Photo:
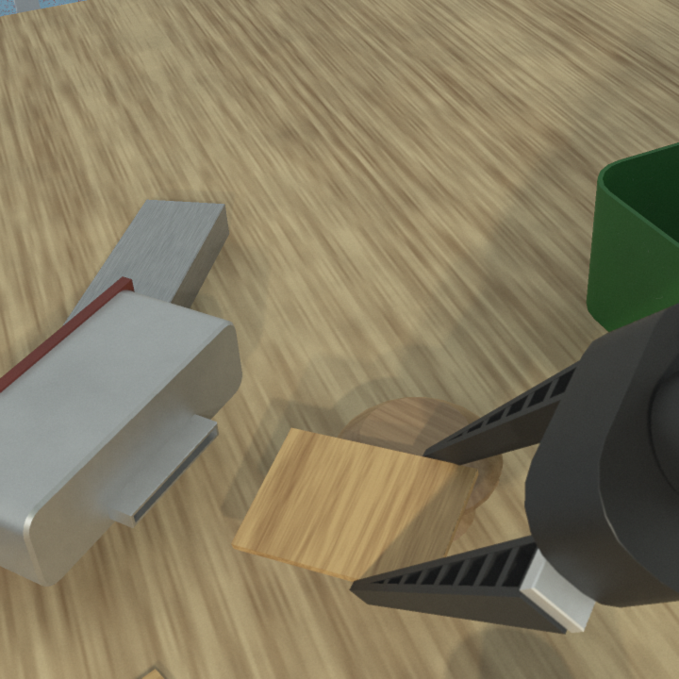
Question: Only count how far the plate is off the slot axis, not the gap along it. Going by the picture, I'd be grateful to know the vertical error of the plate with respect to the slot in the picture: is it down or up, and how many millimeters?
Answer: Up, 7.5 mm

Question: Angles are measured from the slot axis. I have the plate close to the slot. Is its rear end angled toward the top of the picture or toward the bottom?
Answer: Top

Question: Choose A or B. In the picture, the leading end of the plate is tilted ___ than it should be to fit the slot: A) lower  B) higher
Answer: A

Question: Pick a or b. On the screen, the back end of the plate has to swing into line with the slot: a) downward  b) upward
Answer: a

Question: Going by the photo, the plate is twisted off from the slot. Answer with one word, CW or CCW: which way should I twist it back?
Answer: CW

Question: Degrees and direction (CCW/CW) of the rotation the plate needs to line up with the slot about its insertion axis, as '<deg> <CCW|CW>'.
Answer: 13 CW
